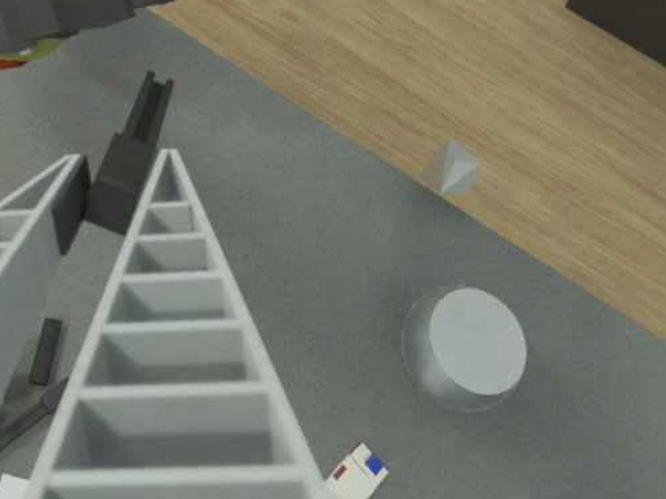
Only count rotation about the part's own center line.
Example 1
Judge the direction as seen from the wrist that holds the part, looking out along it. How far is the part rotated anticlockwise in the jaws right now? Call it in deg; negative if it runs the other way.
-29

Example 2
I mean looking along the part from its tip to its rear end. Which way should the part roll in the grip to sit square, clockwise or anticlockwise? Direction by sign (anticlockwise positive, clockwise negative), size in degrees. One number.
-29

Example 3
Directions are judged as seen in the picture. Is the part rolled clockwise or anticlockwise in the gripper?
Clockwise
